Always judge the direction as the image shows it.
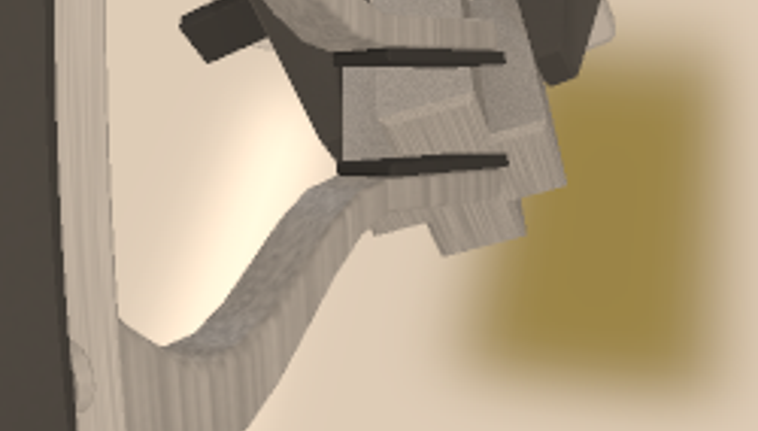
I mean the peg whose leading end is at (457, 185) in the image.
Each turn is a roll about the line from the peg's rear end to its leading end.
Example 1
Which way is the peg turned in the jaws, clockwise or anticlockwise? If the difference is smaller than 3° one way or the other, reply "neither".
Clockwise
